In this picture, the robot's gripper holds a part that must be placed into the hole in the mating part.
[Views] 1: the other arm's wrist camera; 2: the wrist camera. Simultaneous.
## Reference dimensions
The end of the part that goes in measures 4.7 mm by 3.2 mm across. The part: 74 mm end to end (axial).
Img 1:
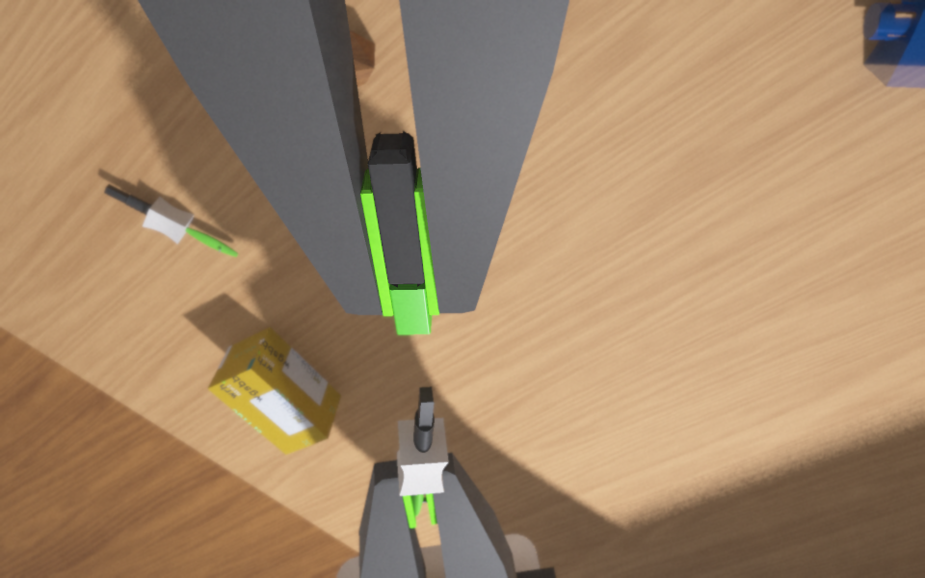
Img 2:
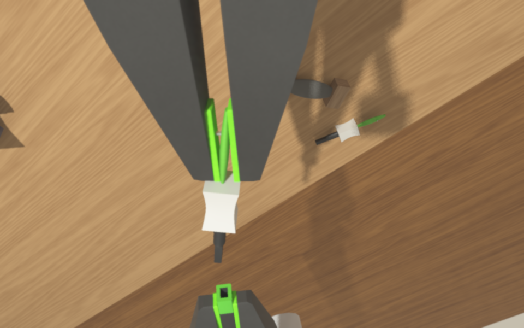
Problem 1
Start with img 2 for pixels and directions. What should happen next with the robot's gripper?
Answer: Swing the part's tail end 8.6 degrees to the left and 5.3 degrees nearer to the camera, pivoting on its leading end. Twist it 8.5 degrees anticlockwise, as seen from its tail end. Shift the part 1.3 mm nearer to the camera. Then push it straight in.

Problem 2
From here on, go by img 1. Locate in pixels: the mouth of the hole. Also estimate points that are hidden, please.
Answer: [415, 319]

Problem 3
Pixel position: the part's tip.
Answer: [426, 394]

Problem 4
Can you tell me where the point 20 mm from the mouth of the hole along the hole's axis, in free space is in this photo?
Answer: [423, 378]

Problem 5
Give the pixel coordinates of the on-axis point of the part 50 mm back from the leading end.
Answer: [419, 480]

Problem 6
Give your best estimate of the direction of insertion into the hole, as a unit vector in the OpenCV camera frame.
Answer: [-0.05, -0.73, -0.69]

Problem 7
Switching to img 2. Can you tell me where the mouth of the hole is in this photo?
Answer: [223, 292]

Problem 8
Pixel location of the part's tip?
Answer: [218, 258]

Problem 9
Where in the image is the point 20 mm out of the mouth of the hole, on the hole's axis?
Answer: [220, 271]

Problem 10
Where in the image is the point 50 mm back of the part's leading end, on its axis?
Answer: [223, 168]

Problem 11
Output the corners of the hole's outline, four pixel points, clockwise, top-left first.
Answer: [219, 288], [227, 287], [228, 297], [220, 298]

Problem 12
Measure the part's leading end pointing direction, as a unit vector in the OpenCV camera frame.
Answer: [-0.11, 0.79, 0.60]

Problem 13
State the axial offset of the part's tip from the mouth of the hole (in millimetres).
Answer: 28.0 mm

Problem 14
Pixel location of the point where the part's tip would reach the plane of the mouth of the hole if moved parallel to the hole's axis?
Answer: [223, 290]

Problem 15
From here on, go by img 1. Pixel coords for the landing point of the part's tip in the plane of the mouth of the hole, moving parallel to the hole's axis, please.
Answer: [415, 315]

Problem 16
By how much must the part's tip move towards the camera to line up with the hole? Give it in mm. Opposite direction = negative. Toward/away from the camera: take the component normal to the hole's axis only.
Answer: 1.3

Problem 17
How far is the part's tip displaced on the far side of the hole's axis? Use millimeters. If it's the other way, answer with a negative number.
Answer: 1.3
